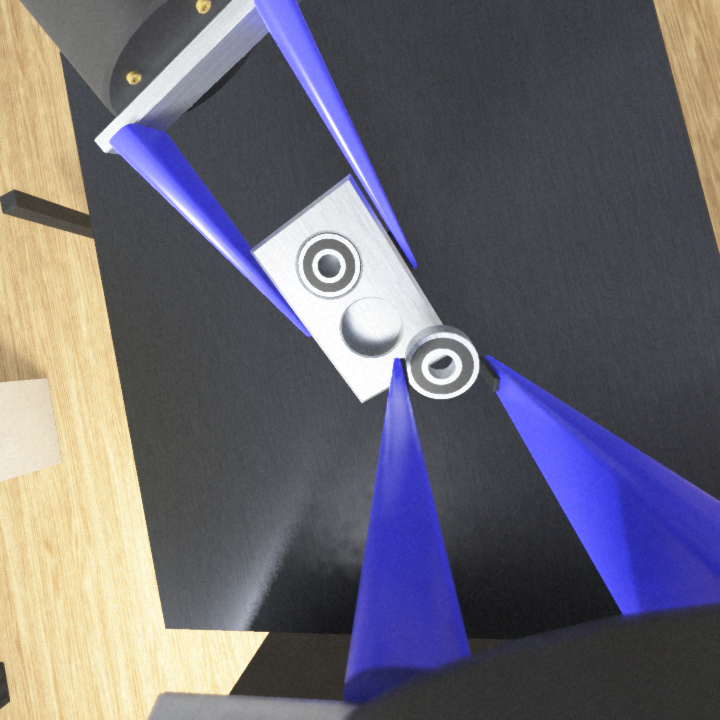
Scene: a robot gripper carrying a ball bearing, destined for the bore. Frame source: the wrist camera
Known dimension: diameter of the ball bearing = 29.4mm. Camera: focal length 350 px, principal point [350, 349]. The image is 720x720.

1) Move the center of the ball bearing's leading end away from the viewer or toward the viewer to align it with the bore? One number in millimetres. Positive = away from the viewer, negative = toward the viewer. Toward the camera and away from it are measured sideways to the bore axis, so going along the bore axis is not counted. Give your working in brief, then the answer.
Leading end at [439, 357], bore at [371, 328]
Gap along the axis ≈ 25.2 mm
Pushed straight in, it lands at [430, 338]
Its miss has a component of 23.6 px away from the viewer
Scale that way ≈ 1.91 px/mm
Offset = 23.6 / 1.91 = 12.4 mm
=> -12.4

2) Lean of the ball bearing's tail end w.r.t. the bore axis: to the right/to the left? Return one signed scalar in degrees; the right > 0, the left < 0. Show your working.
Leading end at [439, 357]
10 mm back along its center line: [441, 366]
If it were straight, that would be at [443, 367]
The difference has a component of 1.8 px to the left
At about 2.55 px/mm, that's 1.8 / 2.55 = 0.7 mm
Its tail end leans asin(0.7 / 10) = 4° that way, so its leading end points to the right
=> -4

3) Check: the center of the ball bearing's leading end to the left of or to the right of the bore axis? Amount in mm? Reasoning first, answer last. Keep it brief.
Leading end at [439, 357], bore at [371, 328]
Gap along the axis ≈ 25.2 mm
Pushed straight in, it lands at [430, 338]
Its miss has a component of 55.2 px to the right
Scale that way ≈ 2.04 px/mm
Offset = 55.2 / 2.04 = 27.1 mm
=> right, 27.1 mm
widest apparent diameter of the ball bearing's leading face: 70 px
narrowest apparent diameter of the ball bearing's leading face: 63 px
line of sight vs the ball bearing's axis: 22°
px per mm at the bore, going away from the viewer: 1.9
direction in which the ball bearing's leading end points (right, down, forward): [0.14, -0.35, 0.93]
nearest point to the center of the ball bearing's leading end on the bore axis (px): [370, 345]
